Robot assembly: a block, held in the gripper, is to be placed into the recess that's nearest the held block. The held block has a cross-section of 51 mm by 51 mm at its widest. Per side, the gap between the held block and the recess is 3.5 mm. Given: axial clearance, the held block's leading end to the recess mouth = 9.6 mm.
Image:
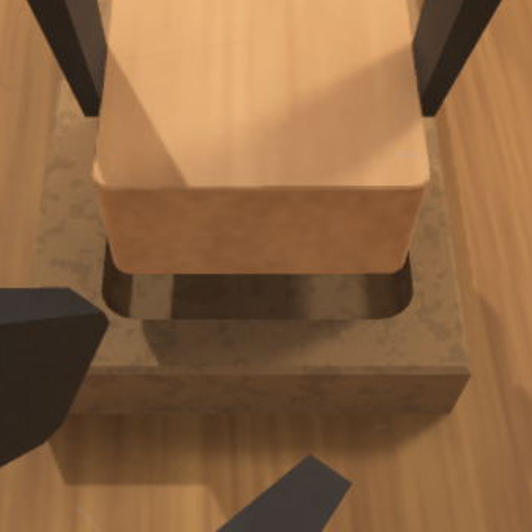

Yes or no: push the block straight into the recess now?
Yes. It's lined up and straight, so guide it straight in.

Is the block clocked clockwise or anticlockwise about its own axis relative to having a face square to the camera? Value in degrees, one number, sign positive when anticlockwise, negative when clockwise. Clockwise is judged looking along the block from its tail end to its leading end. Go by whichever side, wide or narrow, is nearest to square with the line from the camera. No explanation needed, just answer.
1.3

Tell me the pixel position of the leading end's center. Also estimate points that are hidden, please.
(258, 161)

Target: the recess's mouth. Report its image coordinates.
(256, 193)

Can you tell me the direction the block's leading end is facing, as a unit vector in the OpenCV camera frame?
[0.00, 0.47, 0.88]

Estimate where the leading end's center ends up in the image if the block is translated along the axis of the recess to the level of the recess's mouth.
(257, 194)

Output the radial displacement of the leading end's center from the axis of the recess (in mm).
0.3 mm
